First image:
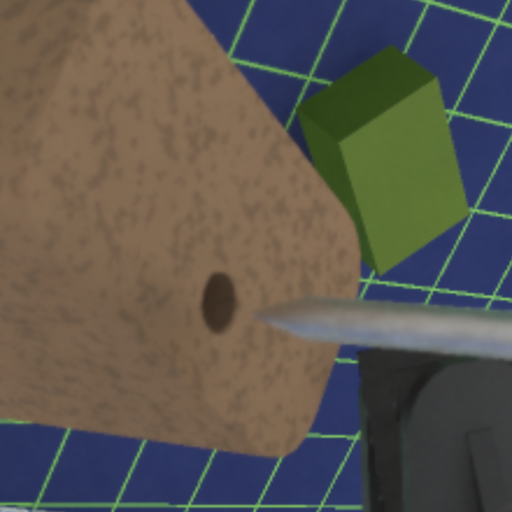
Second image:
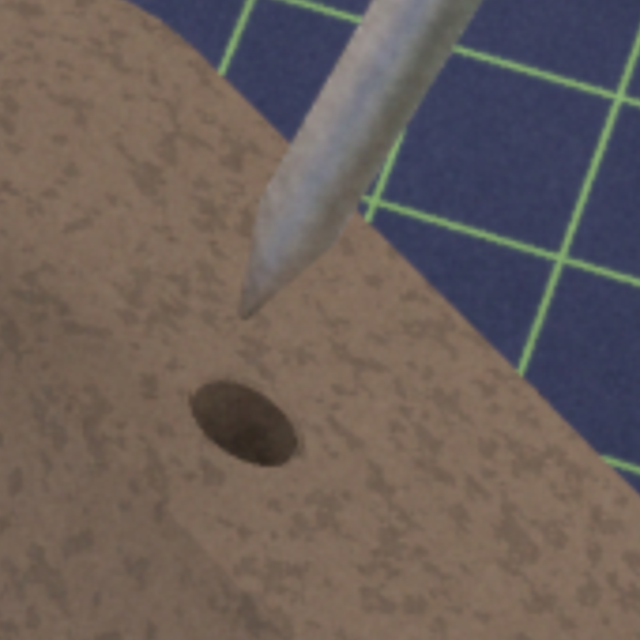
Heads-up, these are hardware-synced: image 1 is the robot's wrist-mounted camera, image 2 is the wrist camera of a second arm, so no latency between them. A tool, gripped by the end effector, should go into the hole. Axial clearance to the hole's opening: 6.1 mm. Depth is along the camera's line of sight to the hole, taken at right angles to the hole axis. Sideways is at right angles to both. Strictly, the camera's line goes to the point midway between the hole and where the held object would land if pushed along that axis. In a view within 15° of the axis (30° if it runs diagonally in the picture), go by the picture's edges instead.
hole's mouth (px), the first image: (221, 302)
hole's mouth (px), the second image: (247, 419)
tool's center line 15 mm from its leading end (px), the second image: (380, 81)
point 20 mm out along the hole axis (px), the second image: (428, 122)
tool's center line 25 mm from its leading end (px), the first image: (485, 333)
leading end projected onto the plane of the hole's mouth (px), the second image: (193, 399)
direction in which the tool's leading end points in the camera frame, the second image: [-0.38, 0.58, 0.72]
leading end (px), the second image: (242, 315)
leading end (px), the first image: (253, 313)
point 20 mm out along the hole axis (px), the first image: (393, 316)
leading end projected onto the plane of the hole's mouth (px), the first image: (203, 309)

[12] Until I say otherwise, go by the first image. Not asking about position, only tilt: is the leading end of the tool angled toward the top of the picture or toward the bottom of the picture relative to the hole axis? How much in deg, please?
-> 0.0 degrees
